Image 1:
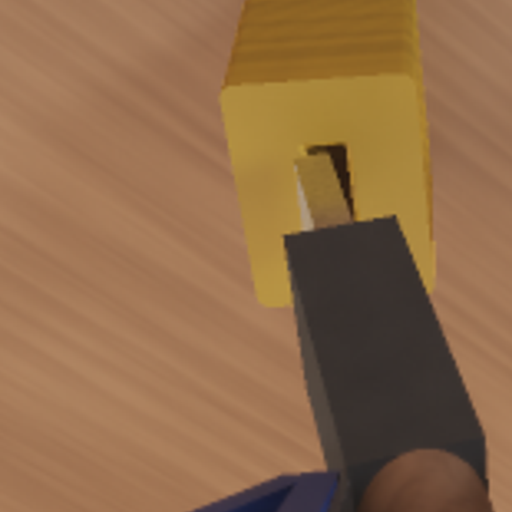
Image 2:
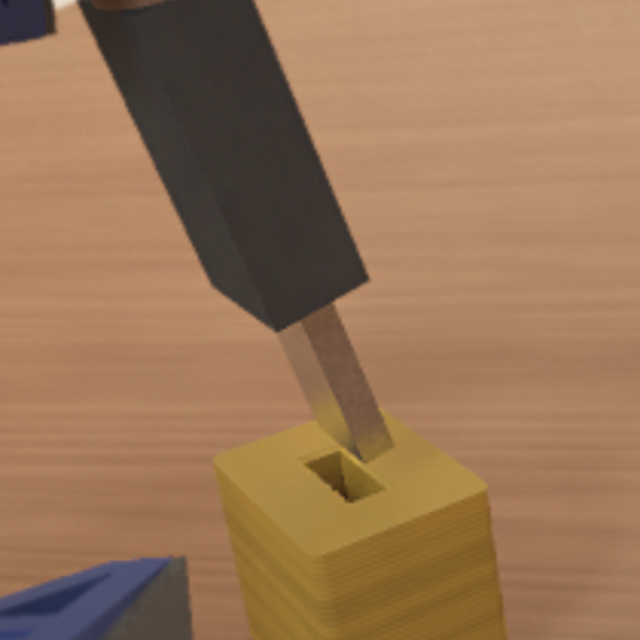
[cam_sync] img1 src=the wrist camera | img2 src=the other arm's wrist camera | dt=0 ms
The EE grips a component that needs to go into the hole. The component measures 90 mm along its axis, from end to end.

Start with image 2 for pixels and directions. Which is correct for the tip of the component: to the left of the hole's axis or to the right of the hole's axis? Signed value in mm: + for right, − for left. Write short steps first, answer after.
Leading end at [357, 438], hole at [344, 472]
Gap along the axis ≈ 4.2 mm
Pushed straight in, it lands at [363, 476]
Its miss has a component of 18.4 px right
Scale that way ≈ 10.13 px/mm
Offset = 18.4 / 10.13 = 1.8 mm
Answer: 1.8
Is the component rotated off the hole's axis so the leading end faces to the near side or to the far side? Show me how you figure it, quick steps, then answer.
If it were straight, the component would be seen about 64° from end-on
It's seen about 61° from end-on
Its tail end leans 64 - 61 = 3° to the near side, so its leading end points to the far side
Answer: Far side
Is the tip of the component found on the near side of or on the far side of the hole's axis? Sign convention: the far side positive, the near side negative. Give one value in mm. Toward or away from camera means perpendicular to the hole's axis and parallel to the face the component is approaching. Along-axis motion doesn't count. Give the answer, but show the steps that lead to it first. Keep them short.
Image 2: leading end at [357, 438], hole at [344, 472]
Image 1: leading end at [316, 200], hole at [332, 196]
Let g be the gap along the axis, d the offset away from image 2's camera, and s the offset to the right in image 2
s ≈ 1.8 mm
In image 2 it looks 3.0 mm out along the axis: 0.89 g + 0.46 d = 3.0
In image 1 it looks 0.5 mm out along the axis: 0.52 g + 0.84 d - 0.14 s = 0.5
Solving: g = 4.3 mm, d = -1.8 mm
Answer: -1.8
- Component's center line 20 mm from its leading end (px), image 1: [353, 317]
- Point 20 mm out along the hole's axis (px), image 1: [320, 311]
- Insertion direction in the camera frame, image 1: [-0.03, -0.57, 0.82]
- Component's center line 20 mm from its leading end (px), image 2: [279, 263]
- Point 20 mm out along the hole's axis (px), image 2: [310, 286]
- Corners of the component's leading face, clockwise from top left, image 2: [322, 429], [349, 413], [394, 447], [365, 464]
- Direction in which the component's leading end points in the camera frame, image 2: [0.31, 0.83, 0.47]
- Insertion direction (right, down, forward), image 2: [0.11, 0.91, 0.40]
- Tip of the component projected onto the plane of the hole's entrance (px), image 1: [318, 178]
